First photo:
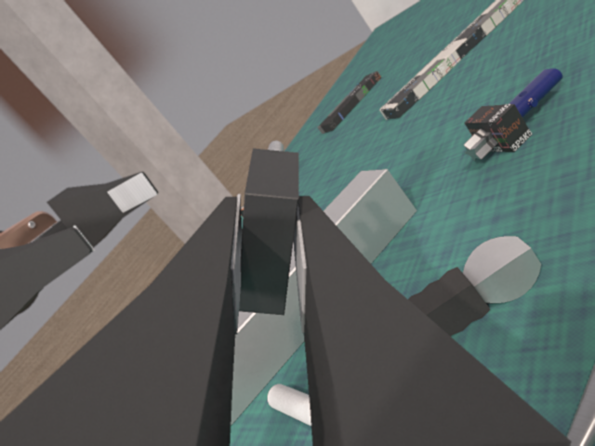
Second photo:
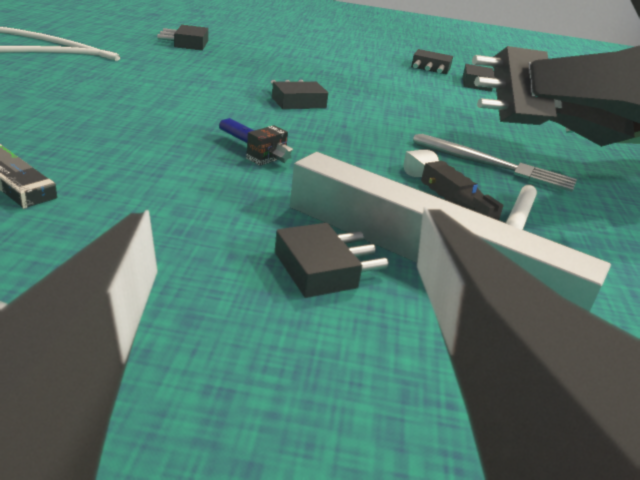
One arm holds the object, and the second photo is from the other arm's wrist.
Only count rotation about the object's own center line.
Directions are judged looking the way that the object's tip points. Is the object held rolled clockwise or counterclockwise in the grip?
clockwise
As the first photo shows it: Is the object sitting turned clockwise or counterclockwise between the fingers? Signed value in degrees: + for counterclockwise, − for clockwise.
-5
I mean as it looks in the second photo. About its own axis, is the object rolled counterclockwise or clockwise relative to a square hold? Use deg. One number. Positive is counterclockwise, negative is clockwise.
5
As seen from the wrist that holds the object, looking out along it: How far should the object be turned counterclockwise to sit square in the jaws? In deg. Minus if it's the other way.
5
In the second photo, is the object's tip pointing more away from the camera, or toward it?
toward
